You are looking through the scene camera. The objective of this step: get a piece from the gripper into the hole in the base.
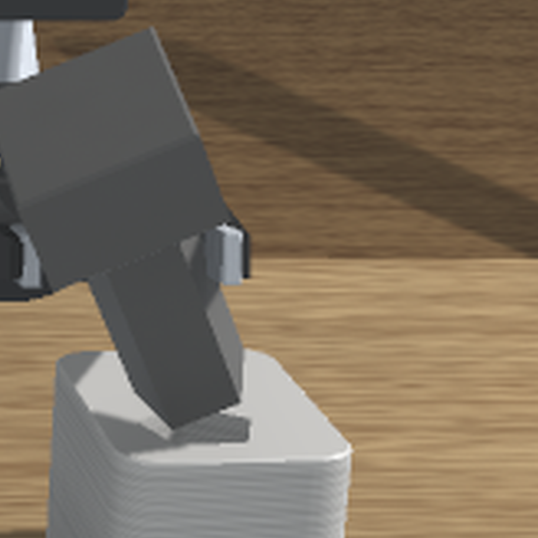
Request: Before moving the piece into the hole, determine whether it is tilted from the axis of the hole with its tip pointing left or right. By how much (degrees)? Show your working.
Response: Tip at (193, 383)
50 mm back along its center line: (138, 246)
If it were straight, that would be at (207, 192)
The difference has a component of 64.0 px left
At about 4.1 px/mm, that's 64.0 / 4.1 = 15.6 mm
Its tail end leans asin(15.6 / 50) = 18° that way, so its tip points right
So: 18 degrees right
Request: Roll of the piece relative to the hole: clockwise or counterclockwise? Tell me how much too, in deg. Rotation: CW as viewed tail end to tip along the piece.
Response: 3 degrees clockwise
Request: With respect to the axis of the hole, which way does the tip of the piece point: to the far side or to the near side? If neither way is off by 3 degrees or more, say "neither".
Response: far side
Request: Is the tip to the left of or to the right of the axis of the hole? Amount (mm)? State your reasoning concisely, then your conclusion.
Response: Tip at (193, 383), hole at (198, 426)
Gap along the axis ≈ 12.4 mm
Pushed straight in, it lands at (190, 429)
Its miss has a component of 8.2 px left
Scale that way ≈ 3.92 px/mm
Offset = 8.2 / 3.92 = 2.1 mm
So: 2.1 mm left
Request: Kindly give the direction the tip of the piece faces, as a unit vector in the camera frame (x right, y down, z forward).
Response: [0.33, 0.65, 0.69]
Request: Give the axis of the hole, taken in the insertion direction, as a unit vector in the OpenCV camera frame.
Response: [-0.04, 0.94, 0.35]
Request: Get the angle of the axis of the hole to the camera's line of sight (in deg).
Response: 71
